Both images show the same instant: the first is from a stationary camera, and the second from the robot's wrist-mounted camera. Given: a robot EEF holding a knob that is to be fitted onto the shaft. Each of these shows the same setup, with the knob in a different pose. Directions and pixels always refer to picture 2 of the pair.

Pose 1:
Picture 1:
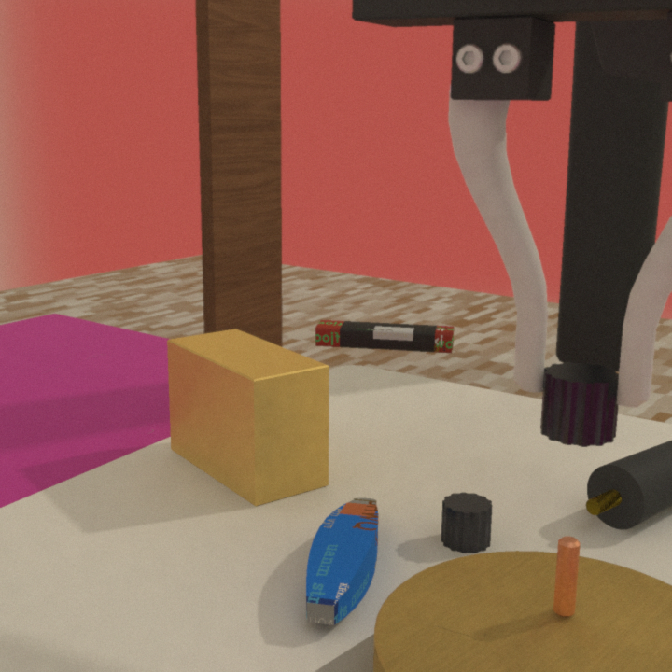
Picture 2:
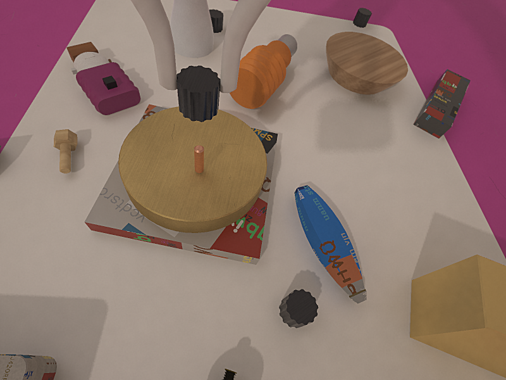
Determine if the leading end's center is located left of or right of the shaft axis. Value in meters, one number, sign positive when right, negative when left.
0.000
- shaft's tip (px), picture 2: (199, 148)
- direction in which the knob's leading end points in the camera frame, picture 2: [-0.15, 0.53, 0.84]

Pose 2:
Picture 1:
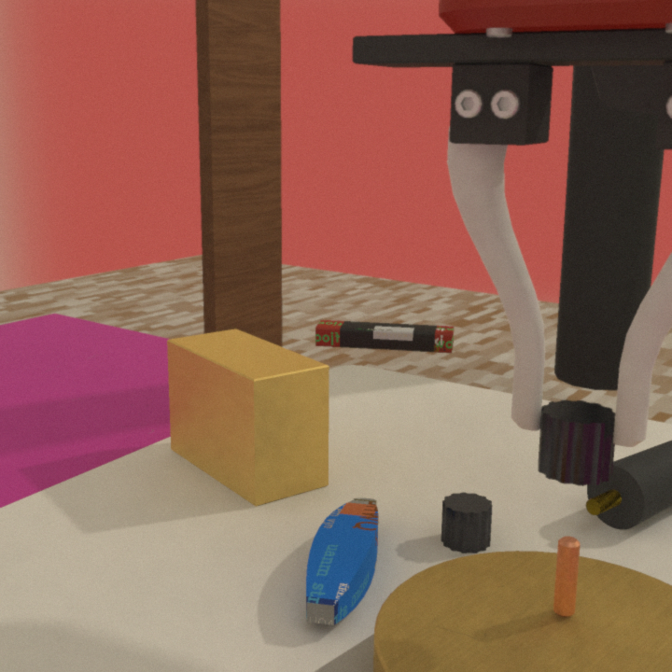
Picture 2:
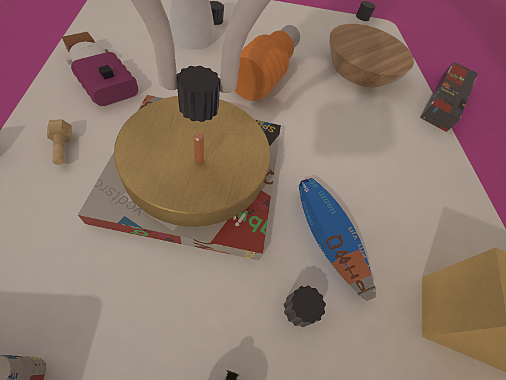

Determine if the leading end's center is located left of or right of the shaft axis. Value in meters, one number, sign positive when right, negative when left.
0.000
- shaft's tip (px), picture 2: (198, 135)
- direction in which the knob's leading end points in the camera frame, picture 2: [-0.15, 0.53, 0.83]
